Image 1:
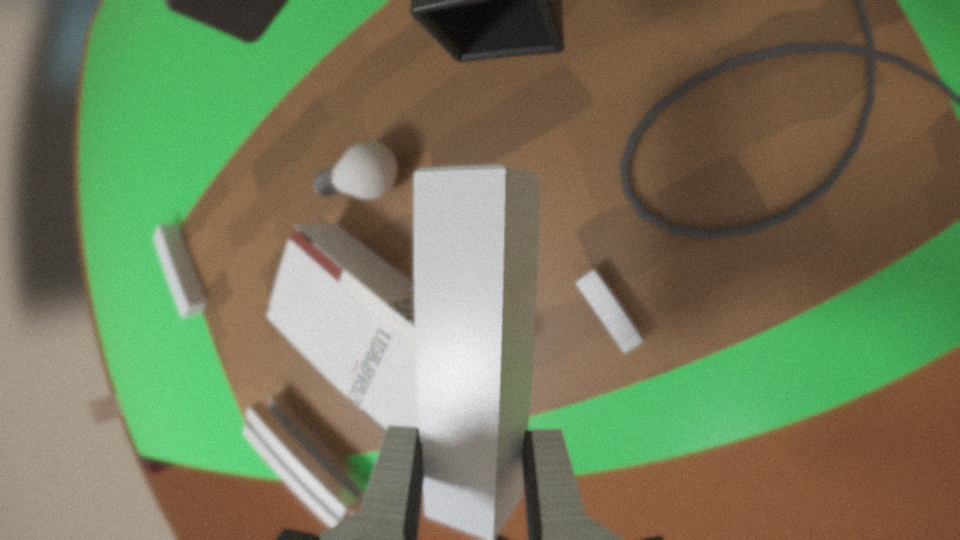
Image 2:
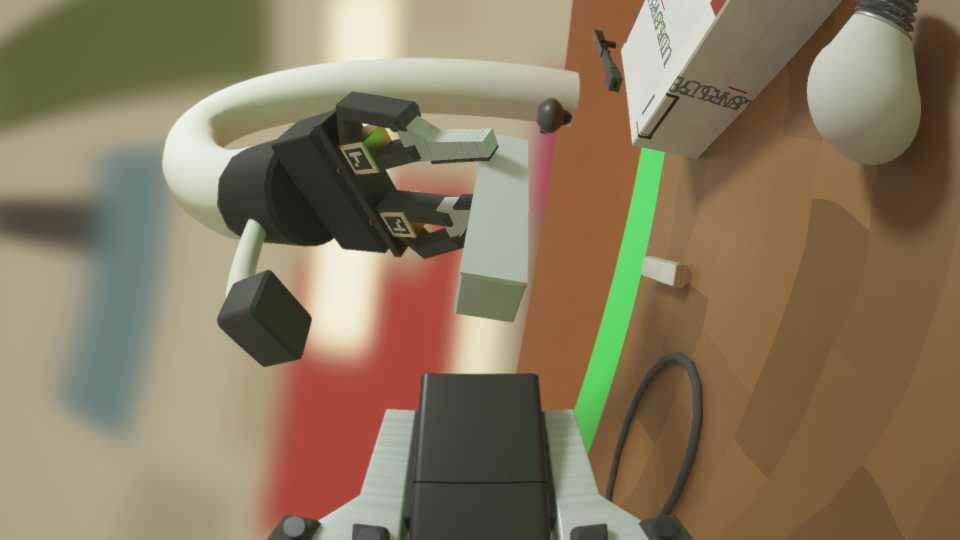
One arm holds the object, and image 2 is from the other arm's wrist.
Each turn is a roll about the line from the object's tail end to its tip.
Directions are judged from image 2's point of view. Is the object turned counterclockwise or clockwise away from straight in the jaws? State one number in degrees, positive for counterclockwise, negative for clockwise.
-27
